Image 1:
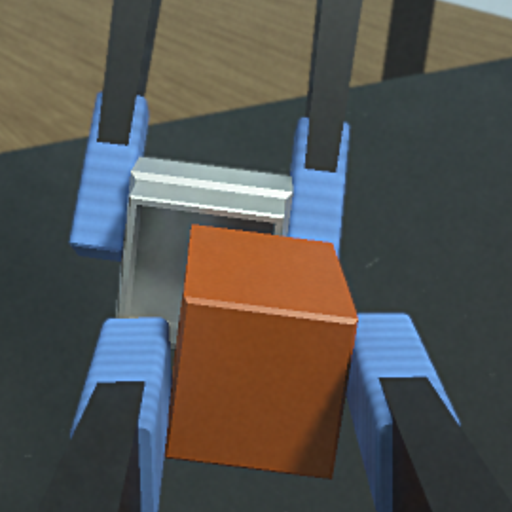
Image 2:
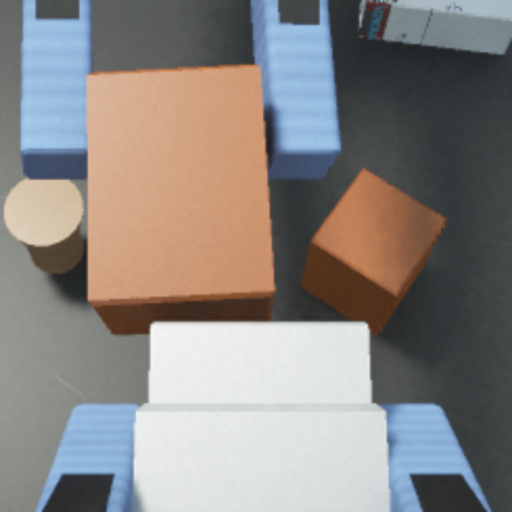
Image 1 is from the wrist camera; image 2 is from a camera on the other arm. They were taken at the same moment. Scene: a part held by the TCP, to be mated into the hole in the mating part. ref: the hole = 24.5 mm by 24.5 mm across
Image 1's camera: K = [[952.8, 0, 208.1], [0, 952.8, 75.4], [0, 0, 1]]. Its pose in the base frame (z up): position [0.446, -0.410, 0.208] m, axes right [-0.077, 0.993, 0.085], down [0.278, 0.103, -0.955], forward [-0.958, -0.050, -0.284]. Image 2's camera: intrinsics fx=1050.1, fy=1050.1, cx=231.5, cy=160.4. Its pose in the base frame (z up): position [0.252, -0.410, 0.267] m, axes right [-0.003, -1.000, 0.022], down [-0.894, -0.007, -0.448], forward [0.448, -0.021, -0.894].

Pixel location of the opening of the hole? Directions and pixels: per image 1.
x=197, y=280

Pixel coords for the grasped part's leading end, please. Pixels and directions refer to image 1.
x=252, y=298

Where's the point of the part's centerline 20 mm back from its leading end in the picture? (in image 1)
x=256, y=350

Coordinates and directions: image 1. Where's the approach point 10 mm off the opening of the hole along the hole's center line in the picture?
x=193, y=301

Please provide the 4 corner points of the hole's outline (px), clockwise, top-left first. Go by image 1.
x=136, y=204, x=275, y=223, x=258, y=355, x=122, y=336

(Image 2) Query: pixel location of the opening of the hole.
x=257, y=338

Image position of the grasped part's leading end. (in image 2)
x=186, y=317

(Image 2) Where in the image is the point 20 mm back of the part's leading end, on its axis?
x=181, y=182

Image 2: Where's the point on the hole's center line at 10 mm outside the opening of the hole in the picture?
x=256, y=267

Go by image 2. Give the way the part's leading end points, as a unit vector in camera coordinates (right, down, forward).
[0.05, 0.94, -0.33]

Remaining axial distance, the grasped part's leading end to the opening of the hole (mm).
3.0 mm

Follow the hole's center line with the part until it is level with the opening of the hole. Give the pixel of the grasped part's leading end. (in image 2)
x=186, y=339

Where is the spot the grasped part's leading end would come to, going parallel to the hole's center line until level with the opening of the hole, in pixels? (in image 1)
x=252, y=292

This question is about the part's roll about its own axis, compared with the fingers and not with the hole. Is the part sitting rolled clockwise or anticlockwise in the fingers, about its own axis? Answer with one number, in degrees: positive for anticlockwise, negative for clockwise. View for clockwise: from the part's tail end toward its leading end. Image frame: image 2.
-9

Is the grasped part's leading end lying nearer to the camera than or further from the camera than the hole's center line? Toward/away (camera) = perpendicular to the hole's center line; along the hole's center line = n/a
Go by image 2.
Further

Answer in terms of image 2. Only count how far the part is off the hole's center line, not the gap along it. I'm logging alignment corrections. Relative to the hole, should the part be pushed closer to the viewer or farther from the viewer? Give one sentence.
It should be pushed closer to the viewer.

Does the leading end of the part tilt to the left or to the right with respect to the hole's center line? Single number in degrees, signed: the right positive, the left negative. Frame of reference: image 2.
3

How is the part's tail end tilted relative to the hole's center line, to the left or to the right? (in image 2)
Left

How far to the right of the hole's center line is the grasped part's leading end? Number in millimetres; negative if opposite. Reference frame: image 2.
-9.8

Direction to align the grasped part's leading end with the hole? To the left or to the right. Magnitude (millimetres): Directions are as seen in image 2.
Right, 9.8 mm
